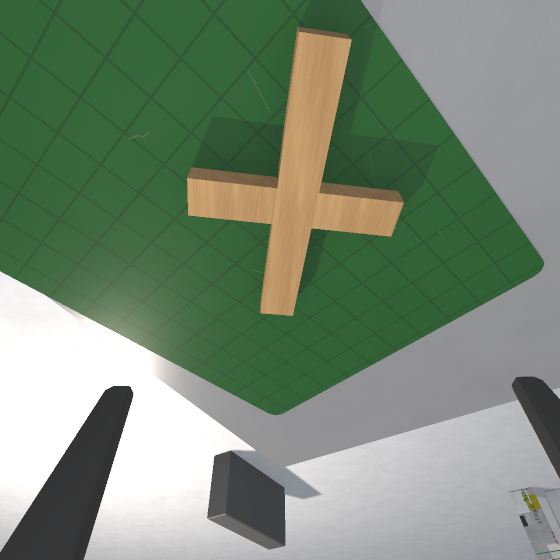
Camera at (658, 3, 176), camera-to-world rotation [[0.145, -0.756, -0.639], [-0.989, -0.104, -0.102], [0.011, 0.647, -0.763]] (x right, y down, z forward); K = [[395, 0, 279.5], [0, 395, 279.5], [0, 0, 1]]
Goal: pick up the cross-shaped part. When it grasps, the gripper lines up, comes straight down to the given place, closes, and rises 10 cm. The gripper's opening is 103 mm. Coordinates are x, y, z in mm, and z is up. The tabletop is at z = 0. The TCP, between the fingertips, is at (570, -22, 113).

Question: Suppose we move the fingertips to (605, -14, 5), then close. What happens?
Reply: It's held firmly, and lifts cleanly.

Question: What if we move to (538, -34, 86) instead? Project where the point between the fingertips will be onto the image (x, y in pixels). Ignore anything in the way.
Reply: (326, 376)

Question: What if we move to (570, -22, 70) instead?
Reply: (310, 281)

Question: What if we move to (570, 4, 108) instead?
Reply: (225, 360)

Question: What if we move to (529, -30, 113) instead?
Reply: (318, 458)

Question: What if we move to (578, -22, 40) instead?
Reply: (309, 218)

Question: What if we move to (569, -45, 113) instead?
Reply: (401, 393)

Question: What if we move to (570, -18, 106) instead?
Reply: (302, 362)
